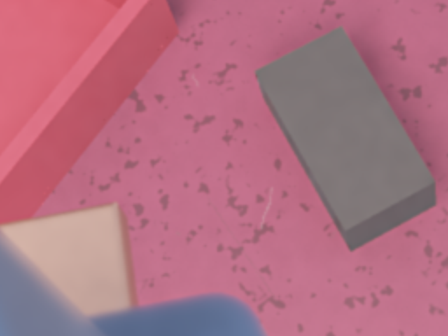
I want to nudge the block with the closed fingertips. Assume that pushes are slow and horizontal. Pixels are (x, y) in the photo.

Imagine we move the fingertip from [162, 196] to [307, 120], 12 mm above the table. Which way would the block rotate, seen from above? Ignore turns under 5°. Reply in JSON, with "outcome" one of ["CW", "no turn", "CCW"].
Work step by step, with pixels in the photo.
In the photo, it goes mostly right.
The center of mass is at [346, 138]. Projected to the push's height, it's at [345, 133].
The push's line passes above the center of mass.
Pushing right, above the center of mass, turns it clockwise.
Answer: {"outcome": "CW"}
